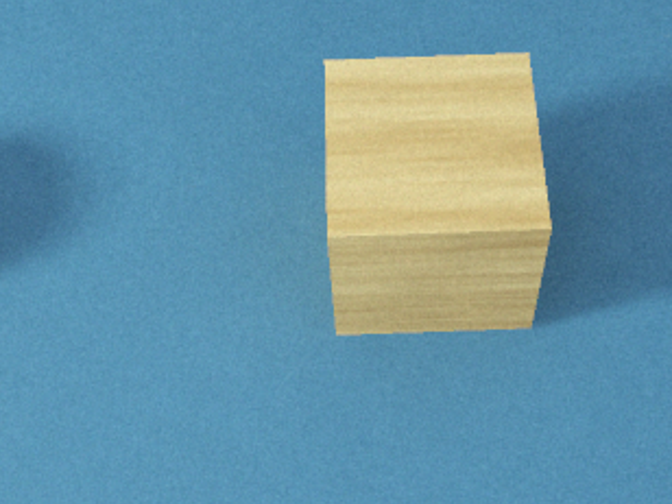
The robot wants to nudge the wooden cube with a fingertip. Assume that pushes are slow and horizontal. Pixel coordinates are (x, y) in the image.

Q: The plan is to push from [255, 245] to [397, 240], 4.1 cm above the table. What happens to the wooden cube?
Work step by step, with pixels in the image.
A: In the image, it goes mostly right.
The center of mass is at [430, 197]. Projected to the push's height, it's at [431, 168].
The push's line passes below the center of mass.
Pushing right, below the center of mass, turns it counterclockwise.
Answer: It slides, and turns counterclockwise by about 35° (seen from above).
